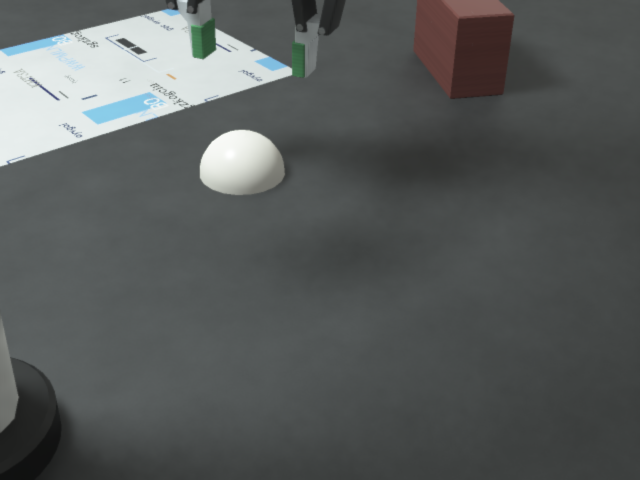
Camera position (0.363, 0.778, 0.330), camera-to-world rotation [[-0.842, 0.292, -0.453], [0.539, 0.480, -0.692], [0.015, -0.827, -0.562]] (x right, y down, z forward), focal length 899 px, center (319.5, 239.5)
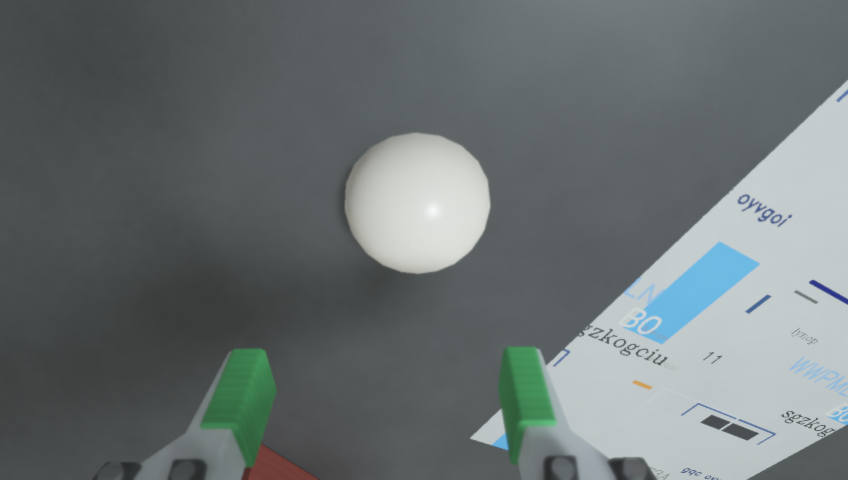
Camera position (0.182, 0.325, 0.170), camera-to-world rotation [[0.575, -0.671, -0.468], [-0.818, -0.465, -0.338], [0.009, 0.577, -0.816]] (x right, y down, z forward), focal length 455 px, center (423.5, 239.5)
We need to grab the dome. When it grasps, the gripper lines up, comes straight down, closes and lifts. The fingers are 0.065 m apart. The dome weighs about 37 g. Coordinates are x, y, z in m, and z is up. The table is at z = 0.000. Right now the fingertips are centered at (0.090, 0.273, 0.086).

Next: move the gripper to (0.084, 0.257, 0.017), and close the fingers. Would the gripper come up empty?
Yes.

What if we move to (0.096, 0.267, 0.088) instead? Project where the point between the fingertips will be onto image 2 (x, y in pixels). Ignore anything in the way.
(415, 373)

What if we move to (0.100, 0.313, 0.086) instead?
(271, 289)

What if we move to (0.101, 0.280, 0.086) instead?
(387, 341)

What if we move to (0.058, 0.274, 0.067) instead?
(338, 375)

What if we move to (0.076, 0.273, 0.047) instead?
(371, 306)

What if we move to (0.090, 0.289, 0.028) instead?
(360, 229)

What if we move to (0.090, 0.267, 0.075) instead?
(404, 348)

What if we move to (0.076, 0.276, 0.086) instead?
(352, 391)
